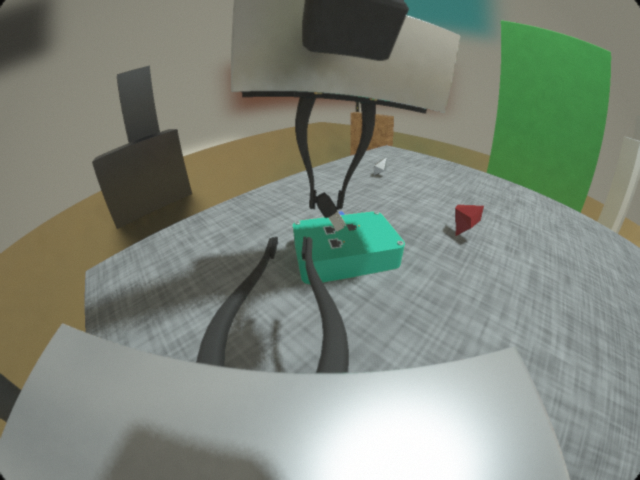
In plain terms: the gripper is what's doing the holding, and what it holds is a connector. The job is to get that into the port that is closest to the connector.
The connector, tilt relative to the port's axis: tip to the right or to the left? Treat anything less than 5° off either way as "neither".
right

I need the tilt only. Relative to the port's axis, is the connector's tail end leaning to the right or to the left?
left

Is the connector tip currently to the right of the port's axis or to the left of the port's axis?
right

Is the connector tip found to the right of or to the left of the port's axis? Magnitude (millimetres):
right, 4.6 mm

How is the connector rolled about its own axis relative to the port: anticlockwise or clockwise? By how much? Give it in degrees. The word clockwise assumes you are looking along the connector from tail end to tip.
Can't tell exactly from this view: probably between 15° clockwise and 16° anticlockwise. I'd look again from closer, or from another side.

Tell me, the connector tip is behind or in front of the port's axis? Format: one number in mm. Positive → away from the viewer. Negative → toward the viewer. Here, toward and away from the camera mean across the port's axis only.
2.1

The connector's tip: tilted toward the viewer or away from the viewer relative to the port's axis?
toward

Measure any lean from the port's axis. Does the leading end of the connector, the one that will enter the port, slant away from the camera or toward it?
toward
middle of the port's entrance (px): (334, 243)
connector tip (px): (340, 227)
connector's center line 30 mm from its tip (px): (321, 198)
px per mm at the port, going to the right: 1.1
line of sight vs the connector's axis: 69°
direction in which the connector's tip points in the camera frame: [0.53, 0.77, 0.36]
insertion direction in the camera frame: [0.04, 0.82, 0.57]
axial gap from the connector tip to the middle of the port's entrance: 15.9 mm
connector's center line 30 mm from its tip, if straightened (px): (340, 195)
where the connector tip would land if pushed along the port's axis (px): (339, 242)
